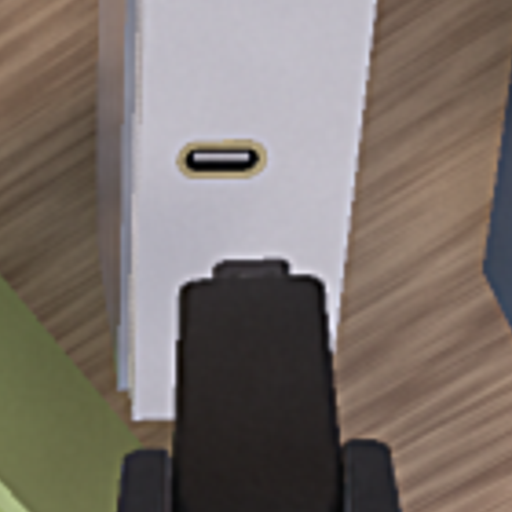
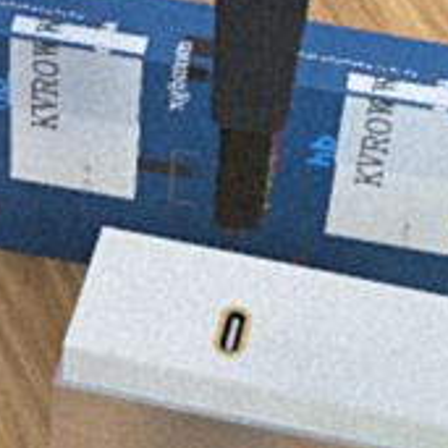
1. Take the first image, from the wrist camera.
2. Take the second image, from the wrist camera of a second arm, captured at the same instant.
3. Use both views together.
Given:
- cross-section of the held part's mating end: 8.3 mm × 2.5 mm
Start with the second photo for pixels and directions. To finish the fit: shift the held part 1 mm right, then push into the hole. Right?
No. Tilt the held part's rear end 8.0° to the far side, pivoting on its tip. Turn it 6.1° clockwise, as seen from its rear end. Then make that move, and guide it straight in.
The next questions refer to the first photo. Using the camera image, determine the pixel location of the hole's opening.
x=222, y=159
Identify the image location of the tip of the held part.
x=251, y=268
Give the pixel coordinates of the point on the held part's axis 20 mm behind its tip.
x=254, y=380
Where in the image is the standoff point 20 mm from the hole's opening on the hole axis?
x=247, y=248
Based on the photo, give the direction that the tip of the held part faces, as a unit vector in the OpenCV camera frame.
[0.00, -0.61, 0.79]
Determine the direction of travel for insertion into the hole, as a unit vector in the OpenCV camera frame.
[-0.14, -0.61, 0.78]
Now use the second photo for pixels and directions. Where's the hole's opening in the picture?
x=232, y=331
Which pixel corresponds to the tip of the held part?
x=237, y=217
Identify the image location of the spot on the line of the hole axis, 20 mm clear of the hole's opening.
x=244, y=245
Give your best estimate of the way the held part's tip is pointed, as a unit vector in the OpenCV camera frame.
[-0.05, 0.58, 0.81]
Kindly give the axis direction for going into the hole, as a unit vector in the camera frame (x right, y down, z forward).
[-0.08, 0.68, 0.73]
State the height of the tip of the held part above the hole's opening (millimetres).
26
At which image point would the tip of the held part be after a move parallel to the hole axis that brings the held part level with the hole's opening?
x=223, y=332
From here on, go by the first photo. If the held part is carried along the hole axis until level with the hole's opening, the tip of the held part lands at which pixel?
x=217, y=149
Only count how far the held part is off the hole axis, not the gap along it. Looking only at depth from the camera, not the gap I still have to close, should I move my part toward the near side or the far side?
Toward the far side.
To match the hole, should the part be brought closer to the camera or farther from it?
Farther
